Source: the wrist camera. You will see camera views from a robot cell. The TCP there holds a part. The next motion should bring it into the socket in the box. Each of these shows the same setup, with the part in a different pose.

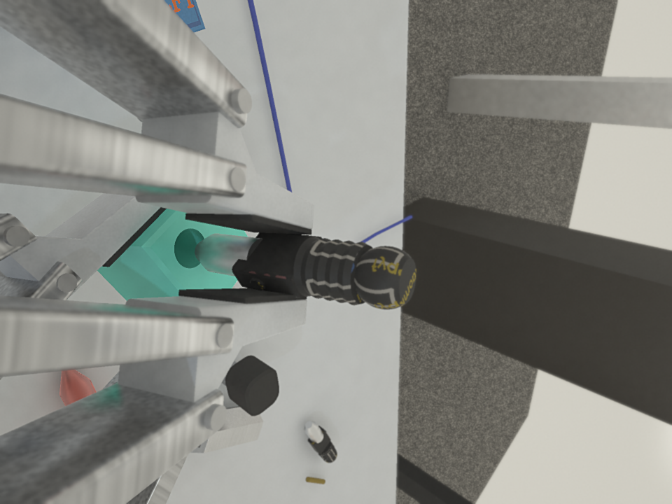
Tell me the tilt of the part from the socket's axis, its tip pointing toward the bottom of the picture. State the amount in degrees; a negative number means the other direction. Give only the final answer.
-3
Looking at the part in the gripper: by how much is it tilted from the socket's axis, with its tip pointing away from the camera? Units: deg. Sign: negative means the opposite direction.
0
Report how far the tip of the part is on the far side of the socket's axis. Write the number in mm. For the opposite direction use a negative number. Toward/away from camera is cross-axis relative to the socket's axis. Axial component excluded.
+3.8
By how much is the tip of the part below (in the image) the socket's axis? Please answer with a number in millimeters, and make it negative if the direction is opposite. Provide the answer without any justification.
+0.6
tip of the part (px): [202, 251]
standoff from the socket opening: 1.1 mm

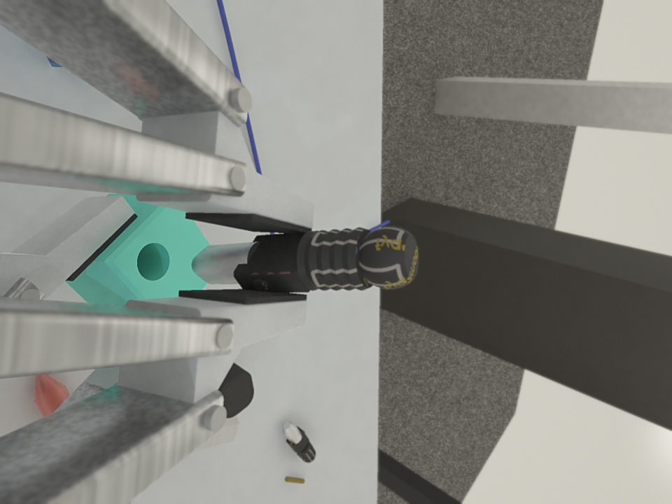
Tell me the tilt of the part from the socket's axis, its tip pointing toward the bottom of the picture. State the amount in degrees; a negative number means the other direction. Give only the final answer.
+5
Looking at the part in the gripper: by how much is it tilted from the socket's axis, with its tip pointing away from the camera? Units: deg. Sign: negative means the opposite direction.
-1
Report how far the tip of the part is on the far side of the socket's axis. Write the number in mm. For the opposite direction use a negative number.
+3.3
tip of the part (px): [199, 265]
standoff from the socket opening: 16.8 mm

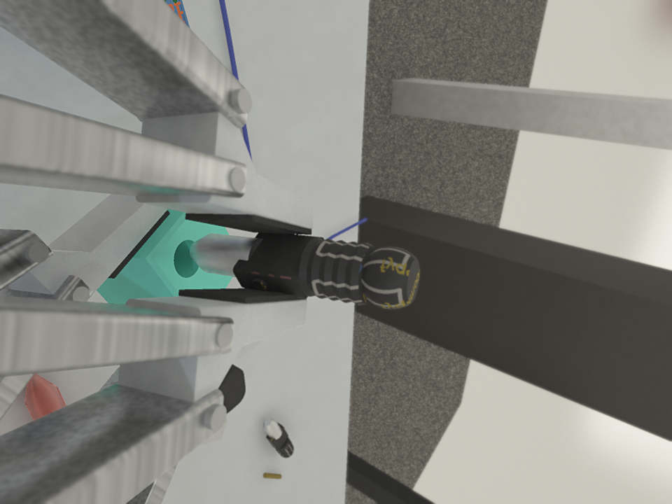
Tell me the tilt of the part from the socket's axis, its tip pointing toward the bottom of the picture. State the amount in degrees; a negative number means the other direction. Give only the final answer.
-3
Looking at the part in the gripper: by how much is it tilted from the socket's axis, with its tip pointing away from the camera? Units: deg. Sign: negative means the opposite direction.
+3
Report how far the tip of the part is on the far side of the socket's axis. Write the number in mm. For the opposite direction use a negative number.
-3.7
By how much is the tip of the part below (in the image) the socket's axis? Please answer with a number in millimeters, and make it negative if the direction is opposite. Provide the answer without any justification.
-2.6
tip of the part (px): [197, 251]
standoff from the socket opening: 6.8 mm

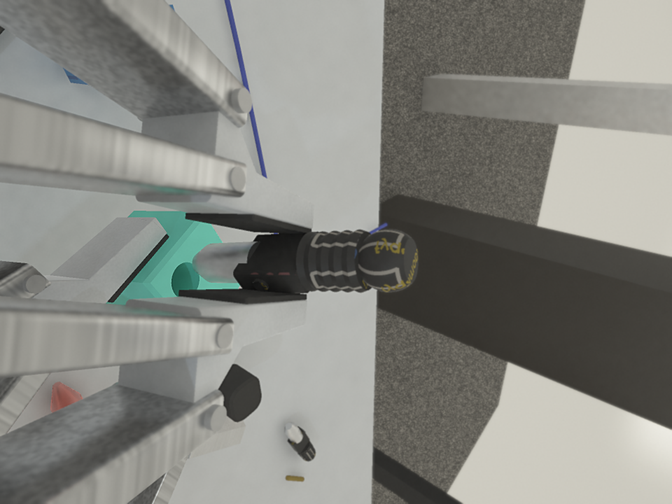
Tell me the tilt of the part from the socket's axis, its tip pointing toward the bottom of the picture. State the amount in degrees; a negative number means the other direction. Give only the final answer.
+4
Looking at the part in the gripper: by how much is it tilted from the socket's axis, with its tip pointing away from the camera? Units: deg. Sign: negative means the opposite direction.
+2
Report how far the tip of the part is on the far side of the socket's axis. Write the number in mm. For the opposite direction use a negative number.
-6.0
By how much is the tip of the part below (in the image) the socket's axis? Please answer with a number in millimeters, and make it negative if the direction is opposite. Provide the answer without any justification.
-5.9
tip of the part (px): [200, 263]
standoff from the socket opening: 11.2 mm

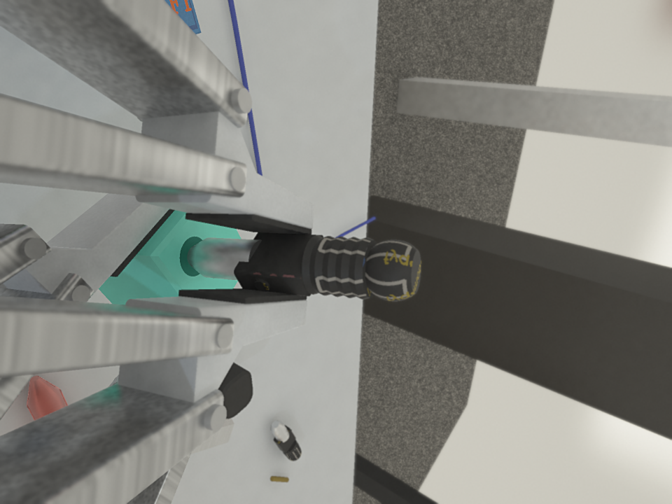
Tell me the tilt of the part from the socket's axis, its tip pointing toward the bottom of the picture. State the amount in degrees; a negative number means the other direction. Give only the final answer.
0
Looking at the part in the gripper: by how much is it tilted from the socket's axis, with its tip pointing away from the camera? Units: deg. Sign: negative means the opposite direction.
0
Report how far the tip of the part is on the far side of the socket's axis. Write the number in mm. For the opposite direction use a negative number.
0.0
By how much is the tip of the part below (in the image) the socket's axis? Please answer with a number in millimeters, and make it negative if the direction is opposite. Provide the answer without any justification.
0.0
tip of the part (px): [194, 256]
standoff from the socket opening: 0.1 mm

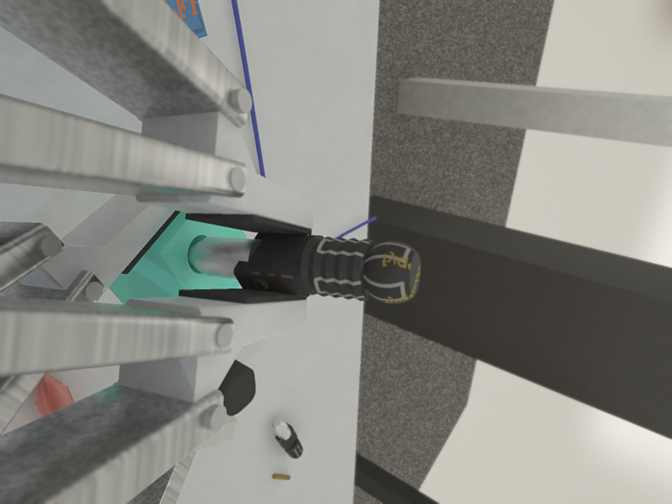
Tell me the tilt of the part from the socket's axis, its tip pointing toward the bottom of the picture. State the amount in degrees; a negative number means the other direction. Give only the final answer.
-1
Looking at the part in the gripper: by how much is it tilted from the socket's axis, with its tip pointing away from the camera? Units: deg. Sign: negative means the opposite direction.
+1
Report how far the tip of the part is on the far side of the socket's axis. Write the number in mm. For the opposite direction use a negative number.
-2.7
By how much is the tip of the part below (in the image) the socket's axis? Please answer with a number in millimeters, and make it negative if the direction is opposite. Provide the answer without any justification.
+0.3
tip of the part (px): [196, 255]
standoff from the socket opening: 0.2 mm

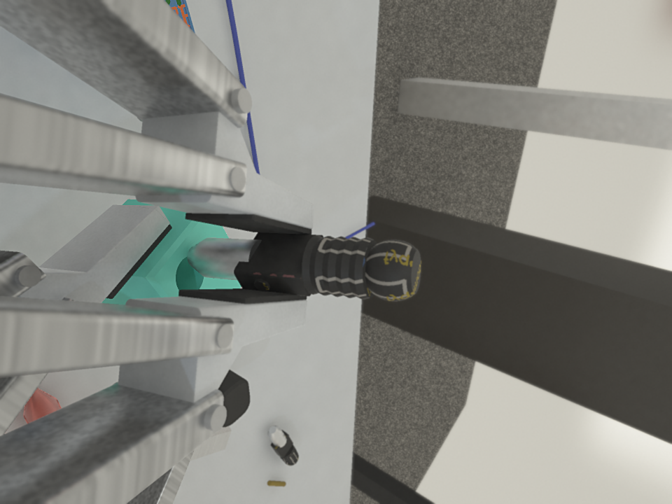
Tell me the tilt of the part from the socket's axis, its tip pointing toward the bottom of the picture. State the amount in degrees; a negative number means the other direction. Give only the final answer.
+1
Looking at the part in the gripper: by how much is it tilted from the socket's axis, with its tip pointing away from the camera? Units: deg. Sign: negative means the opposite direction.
0
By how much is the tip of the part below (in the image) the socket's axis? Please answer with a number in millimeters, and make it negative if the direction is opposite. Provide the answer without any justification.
-5.9
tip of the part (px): [194, 256]
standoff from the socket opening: 1.0 mm

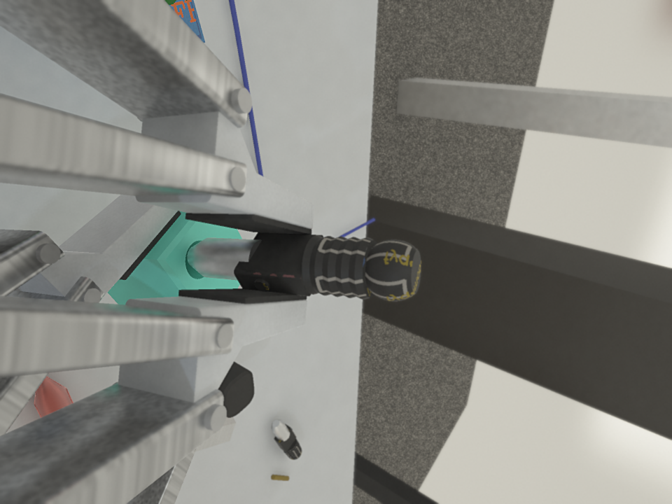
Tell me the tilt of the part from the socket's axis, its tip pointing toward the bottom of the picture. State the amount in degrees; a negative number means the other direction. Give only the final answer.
0
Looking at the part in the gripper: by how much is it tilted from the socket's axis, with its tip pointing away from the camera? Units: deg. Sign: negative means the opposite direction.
0
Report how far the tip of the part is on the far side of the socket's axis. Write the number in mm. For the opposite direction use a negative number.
-4.4
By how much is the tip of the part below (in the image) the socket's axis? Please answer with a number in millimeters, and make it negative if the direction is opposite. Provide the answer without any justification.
-0.9
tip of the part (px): [194, 256]
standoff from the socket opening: 1.9 mm
